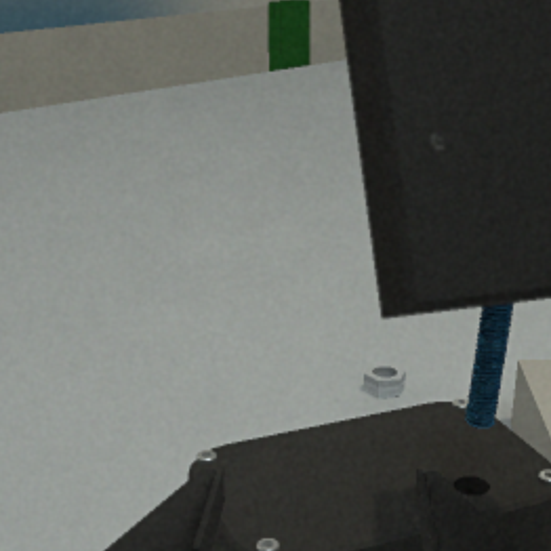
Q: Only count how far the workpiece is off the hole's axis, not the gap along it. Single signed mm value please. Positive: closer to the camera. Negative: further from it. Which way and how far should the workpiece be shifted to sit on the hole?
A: -1.6

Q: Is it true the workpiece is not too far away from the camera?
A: Yes

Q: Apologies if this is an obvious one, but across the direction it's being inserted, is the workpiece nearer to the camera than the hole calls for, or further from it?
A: nearer

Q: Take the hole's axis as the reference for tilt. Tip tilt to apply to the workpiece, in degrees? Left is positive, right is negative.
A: -3°
